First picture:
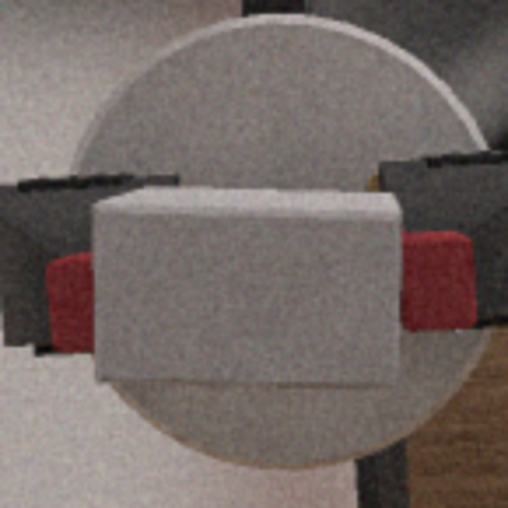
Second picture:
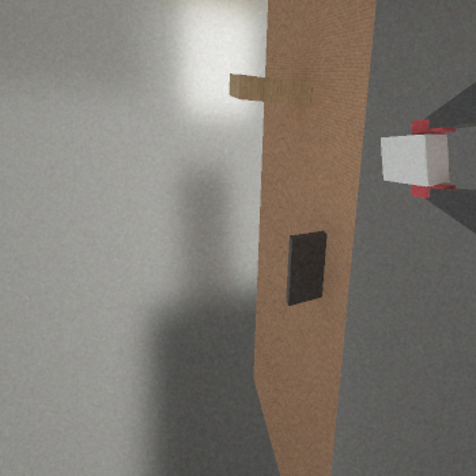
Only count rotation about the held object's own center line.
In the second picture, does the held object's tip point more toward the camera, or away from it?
Away
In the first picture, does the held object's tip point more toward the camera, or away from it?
Toward
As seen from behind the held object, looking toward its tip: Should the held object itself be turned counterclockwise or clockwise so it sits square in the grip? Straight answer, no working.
Clockwise
